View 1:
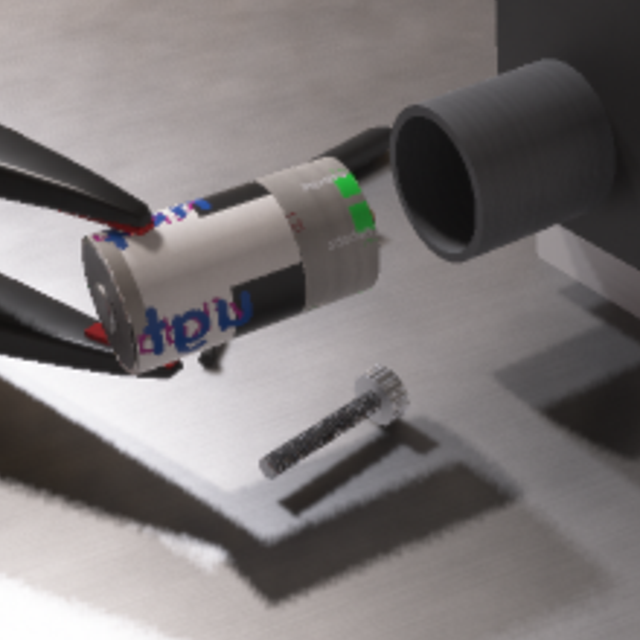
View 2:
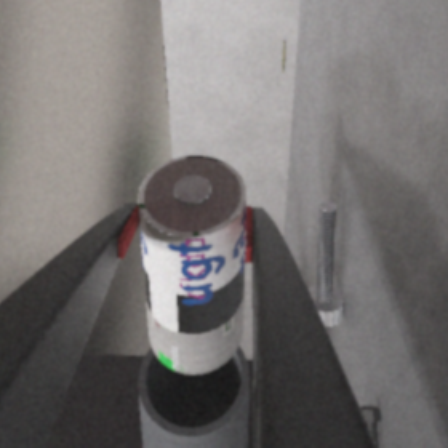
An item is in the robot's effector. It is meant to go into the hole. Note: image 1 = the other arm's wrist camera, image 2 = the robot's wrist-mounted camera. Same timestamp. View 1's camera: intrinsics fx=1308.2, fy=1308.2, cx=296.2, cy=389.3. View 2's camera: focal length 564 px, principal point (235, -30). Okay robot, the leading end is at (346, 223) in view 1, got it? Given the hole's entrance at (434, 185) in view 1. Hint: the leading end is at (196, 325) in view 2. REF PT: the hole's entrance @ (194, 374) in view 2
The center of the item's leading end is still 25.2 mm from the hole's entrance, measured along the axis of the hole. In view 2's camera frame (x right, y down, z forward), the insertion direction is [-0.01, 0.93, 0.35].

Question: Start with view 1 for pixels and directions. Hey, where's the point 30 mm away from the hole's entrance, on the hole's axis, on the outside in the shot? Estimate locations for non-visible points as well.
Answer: (328, 225)
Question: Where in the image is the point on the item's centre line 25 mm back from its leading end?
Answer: (252, 256)
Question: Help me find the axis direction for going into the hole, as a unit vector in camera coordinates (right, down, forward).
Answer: [0.87, -0.36, 0.34]
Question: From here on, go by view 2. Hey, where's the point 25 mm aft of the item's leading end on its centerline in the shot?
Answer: (195, 274)
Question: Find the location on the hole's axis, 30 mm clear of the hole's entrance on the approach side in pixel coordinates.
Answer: (192, 315)
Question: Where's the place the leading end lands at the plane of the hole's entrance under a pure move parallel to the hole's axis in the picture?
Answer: (197, 374)
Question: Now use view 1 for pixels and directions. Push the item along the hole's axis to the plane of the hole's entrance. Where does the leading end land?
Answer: (435, 190)
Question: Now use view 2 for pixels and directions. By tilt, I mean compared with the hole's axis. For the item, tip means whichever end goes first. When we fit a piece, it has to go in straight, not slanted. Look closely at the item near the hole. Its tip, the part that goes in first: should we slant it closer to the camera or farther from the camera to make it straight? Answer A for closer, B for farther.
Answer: A
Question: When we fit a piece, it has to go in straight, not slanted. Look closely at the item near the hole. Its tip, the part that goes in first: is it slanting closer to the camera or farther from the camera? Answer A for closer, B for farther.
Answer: B
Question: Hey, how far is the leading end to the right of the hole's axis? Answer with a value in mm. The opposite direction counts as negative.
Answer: 1
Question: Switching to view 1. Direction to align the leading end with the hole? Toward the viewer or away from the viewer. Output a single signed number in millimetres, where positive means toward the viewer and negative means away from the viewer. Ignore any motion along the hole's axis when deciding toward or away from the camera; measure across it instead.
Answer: 0
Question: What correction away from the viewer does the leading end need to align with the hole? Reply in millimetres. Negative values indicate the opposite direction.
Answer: 0
